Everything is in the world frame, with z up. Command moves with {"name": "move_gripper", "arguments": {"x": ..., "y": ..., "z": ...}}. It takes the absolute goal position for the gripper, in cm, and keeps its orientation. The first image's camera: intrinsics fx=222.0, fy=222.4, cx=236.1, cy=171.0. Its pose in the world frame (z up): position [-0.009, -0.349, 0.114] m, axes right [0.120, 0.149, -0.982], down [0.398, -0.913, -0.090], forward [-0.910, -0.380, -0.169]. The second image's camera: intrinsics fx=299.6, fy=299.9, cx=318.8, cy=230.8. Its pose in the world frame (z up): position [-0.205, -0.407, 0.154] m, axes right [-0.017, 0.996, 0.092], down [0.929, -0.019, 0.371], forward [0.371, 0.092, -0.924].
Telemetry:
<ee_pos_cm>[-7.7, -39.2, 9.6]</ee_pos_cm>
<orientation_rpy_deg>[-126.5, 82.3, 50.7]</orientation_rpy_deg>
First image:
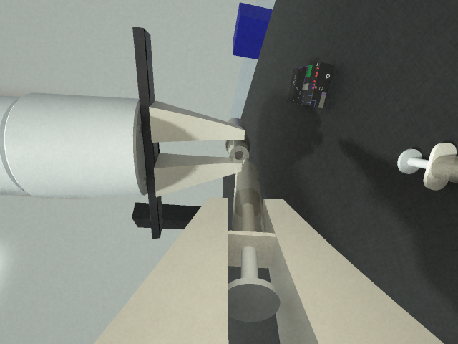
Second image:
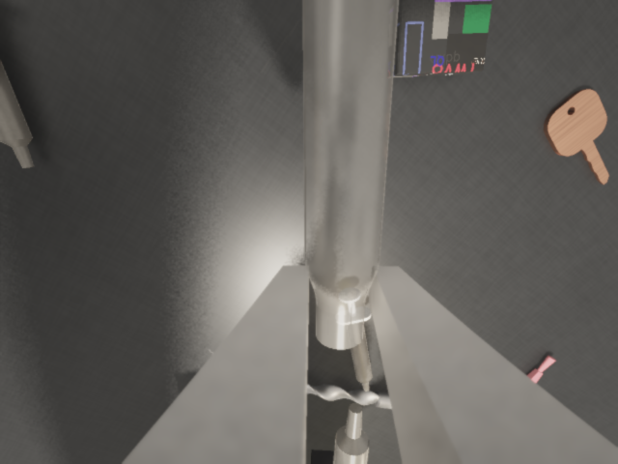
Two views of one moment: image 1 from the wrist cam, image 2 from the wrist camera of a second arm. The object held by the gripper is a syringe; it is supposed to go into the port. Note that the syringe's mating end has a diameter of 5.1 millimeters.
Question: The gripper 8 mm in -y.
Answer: {"name": "move_gripper", "arguments": {"x": -7.7, "y": -40.0, "z": 9.6}}
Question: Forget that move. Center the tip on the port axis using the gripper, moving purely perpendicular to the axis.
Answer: {"name": "move_gripper", "arguments": {"x": -7.7, "y": -39.8, "z": 9.8}}
